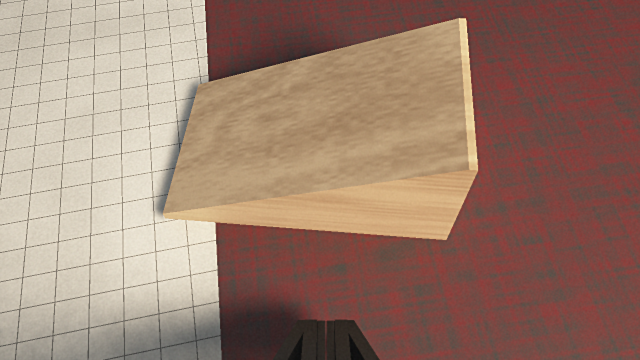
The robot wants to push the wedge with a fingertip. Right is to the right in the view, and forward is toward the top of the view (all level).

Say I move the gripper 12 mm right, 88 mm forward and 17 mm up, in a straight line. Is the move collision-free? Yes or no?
No
